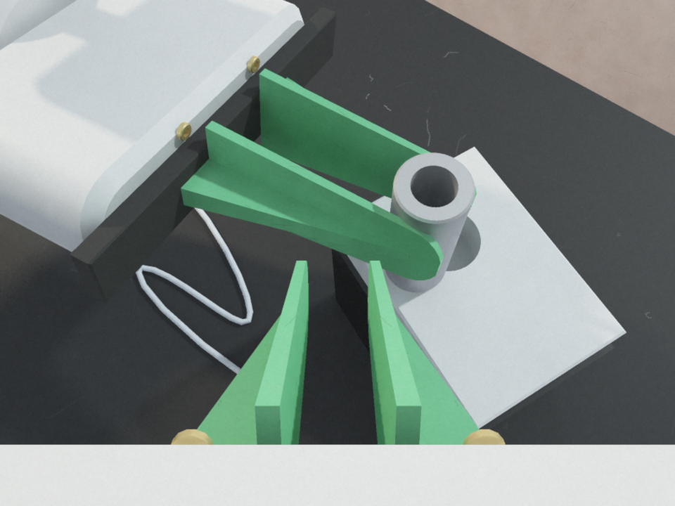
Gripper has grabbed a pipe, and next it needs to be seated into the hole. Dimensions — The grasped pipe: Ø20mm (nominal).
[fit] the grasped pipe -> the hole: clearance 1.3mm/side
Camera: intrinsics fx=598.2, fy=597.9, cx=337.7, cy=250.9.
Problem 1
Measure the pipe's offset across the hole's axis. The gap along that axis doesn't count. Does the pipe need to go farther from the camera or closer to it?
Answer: Farther from the camera, by 11.3 mm.
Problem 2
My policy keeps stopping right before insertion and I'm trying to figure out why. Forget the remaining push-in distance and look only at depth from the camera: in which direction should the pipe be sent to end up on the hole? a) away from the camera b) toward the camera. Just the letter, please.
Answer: a
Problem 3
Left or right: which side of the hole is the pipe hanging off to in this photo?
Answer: left
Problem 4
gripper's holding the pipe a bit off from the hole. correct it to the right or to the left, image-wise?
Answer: to the right
